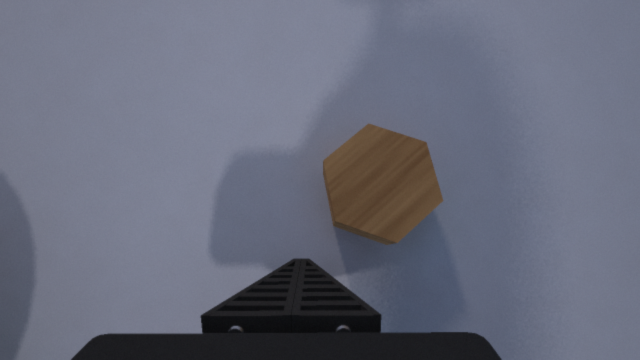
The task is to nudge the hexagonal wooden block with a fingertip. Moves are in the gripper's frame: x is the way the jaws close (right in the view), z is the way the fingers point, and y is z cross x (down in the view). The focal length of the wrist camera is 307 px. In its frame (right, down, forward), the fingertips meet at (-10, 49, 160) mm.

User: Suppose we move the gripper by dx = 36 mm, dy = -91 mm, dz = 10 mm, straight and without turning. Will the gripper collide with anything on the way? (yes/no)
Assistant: yes

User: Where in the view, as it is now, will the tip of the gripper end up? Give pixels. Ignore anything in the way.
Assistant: (372, 95)
